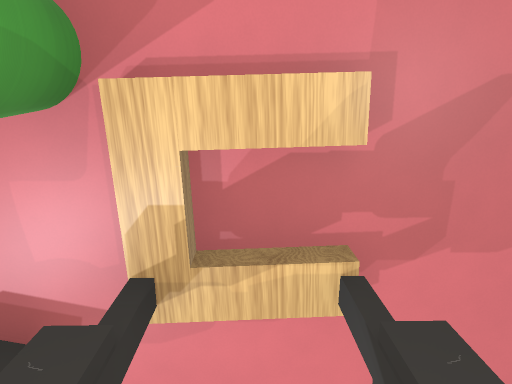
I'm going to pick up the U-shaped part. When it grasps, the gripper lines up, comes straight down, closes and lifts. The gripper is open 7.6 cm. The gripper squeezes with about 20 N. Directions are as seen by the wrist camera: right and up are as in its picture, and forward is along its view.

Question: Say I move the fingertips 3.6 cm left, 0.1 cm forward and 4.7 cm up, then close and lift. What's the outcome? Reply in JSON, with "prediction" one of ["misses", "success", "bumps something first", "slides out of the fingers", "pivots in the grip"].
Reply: {"prediction": "success"}

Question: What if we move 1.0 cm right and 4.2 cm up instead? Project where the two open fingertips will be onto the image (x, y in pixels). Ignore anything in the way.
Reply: (180, 189) and (363, 189)

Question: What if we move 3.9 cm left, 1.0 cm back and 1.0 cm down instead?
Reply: (42, 327) and (243, 324)

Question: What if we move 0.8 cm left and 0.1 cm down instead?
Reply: (136, 295) and (320, 293)

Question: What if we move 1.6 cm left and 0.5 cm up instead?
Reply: (115, 279) and (300, 277)

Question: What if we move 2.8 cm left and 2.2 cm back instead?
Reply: (51, 312) and (274, 309)
